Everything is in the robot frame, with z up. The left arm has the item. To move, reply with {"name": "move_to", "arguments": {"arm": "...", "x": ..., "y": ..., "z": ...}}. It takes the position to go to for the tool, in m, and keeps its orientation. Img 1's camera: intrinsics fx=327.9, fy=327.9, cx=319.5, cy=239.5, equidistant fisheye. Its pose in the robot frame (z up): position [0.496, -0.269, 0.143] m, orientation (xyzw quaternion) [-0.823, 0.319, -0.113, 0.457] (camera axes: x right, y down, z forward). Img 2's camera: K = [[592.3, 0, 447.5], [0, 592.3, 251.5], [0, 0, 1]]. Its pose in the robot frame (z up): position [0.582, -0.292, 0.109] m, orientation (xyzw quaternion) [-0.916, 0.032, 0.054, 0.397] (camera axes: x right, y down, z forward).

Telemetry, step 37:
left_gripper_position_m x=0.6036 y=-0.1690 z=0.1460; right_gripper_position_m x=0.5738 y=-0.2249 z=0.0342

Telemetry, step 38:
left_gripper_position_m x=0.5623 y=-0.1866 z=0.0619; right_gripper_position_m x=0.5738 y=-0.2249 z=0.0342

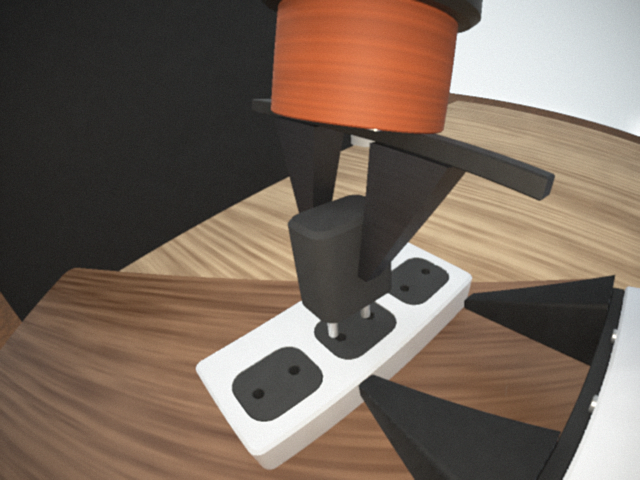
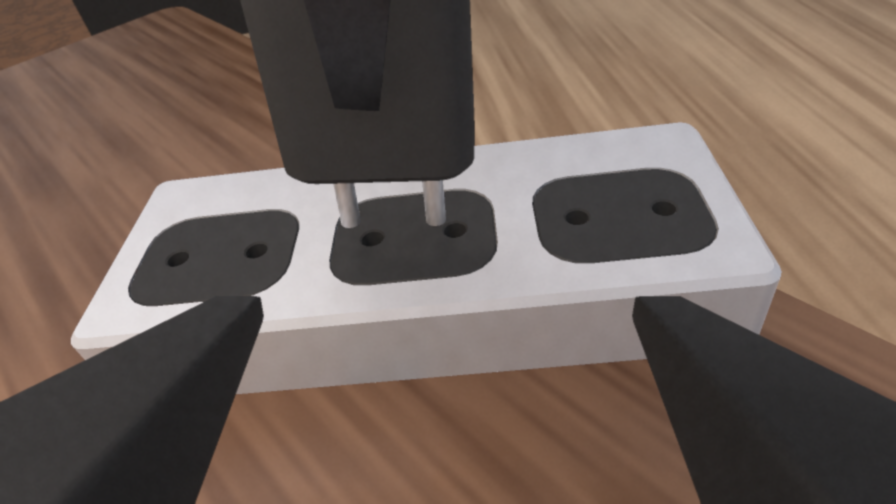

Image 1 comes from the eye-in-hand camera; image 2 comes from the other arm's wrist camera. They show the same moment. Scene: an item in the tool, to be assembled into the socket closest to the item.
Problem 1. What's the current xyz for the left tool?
x=0.5623 y=-0.1866 z=0.0619
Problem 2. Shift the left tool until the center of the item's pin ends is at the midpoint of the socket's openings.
{"name": "move_to", "arguments": {"arm": "left", "x": 0.5660, "y": -0.1862, "z": 0.0579}}
